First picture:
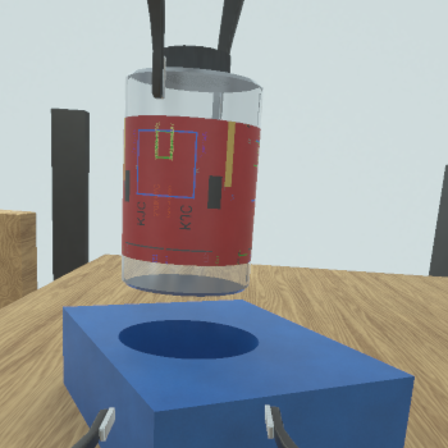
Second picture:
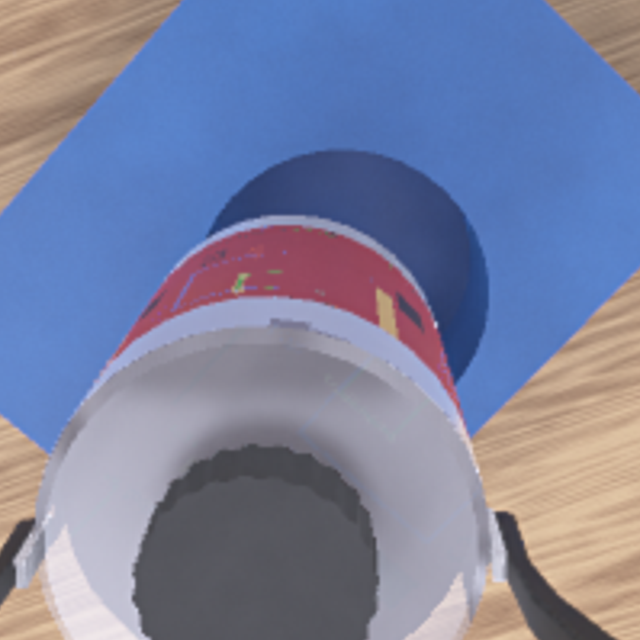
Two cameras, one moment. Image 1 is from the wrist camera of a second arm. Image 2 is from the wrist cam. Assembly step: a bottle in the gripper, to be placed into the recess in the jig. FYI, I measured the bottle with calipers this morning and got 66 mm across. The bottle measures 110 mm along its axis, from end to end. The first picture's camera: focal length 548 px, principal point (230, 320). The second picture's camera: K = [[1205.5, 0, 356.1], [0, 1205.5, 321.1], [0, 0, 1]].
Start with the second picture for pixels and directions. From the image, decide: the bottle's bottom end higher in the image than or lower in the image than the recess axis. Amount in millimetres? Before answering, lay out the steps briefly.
Leading end at (291, 360), recess at (342, 297)
Gap along the axis ≈ 24.7 mm
Pushed straight in, it lands at (295, 332)
Its miss has a component of 34.5 px down in the image
Scale that way ≈ 4.02 px/mm
Offset = 34.5 / 4.02 = 8.6 mm
Answer: Lower, 8.6 mm
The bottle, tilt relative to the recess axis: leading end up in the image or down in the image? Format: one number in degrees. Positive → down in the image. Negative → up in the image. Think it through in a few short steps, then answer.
Leading end at (291, 360)
50 mm back along its center line: (279, 437)
If it were straight, that would be at (279, 437)
The difference has a component of 0.0 px down in the image
At about 5.2 px/mm, that's 0.0 / 5.2 = 0.0 mm
Its rear end leans asin(0.0 / 50) = 0° that way
Answer: 0
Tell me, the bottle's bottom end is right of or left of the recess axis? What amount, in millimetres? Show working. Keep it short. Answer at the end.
Leading end at (291, 360), recess at (342, 297)
Gap along the axis ≈ 24.7 mm
Pushed straight in, it lands at (295, 332)
Its miss has a component of 46.5 px left
Scale that way ≈ 4.15 px/mm
Offset = 46.5 / 4.15 = 11.2 mm
Answer: Left, 11.2 mm
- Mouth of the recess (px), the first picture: (189, 337)
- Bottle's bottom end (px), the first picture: (185, 284)
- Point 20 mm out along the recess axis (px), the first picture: (191, 298)
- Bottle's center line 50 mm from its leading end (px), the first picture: (190, 185)
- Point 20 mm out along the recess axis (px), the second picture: (341, 317)
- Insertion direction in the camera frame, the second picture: [-0.01, -0.25, 0.97]
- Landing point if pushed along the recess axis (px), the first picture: (183, 329)
